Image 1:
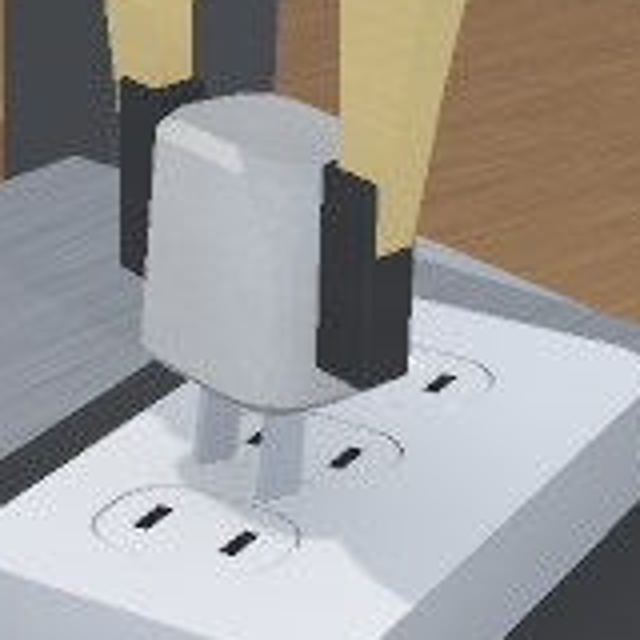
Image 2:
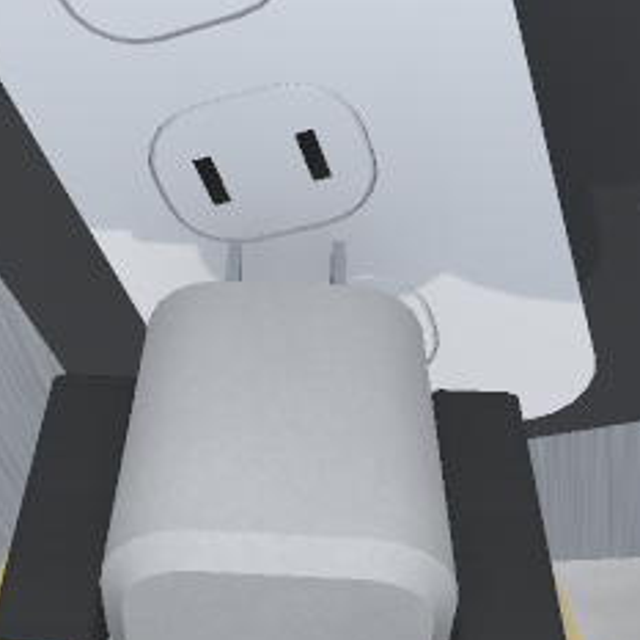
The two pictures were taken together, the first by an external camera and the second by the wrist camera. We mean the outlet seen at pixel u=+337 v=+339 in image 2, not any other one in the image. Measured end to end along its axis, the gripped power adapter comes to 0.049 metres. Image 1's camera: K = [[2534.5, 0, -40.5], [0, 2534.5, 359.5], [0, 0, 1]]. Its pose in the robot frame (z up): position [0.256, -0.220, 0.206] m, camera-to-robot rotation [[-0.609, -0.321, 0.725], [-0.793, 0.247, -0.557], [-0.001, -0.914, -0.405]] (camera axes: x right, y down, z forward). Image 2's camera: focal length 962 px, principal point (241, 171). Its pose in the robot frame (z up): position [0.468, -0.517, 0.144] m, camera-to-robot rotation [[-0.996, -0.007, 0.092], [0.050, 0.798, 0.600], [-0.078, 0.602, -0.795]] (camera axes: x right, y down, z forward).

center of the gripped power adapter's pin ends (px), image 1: (245, 477)
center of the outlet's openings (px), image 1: (195, 530)
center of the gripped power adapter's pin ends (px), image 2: (286, 257)
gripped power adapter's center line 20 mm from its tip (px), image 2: (283, 377)
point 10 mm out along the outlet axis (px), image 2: (337, 397)
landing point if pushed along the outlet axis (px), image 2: (286, 255)
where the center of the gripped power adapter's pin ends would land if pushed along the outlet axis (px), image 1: (245, 480)
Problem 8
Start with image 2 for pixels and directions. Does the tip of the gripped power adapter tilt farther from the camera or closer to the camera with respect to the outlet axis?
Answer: farther
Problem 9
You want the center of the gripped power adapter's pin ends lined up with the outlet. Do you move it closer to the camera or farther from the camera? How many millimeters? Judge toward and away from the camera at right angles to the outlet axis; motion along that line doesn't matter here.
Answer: 15 mm farther
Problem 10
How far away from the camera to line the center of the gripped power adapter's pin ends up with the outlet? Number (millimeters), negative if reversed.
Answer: 15
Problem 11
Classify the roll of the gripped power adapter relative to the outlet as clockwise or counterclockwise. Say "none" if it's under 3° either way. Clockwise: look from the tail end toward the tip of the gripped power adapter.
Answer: clockwise
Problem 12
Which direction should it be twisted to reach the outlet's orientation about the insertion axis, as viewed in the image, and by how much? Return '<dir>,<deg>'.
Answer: counterclockwise,20.3
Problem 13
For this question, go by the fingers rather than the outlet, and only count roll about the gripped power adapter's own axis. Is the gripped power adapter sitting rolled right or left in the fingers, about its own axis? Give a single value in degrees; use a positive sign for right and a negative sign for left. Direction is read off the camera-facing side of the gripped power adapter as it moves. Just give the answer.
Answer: 0.0
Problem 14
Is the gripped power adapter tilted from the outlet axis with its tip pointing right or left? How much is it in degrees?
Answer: 1.3° left
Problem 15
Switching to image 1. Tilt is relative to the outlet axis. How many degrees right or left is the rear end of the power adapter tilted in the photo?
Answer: 2.2° right.
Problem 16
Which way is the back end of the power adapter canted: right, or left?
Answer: It's canted right.
